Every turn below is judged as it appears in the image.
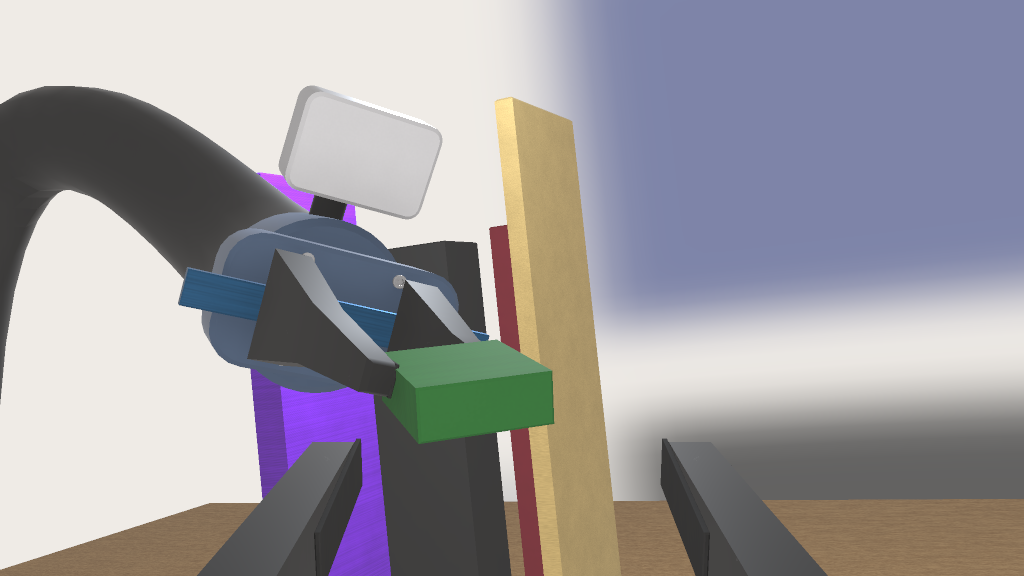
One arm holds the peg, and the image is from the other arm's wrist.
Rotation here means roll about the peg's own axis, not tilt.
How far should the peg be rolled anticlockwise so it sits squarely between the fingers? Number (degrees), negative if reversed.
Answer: -19
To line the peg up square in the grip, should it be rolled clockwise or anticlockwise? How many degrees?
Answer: 19° clockwise
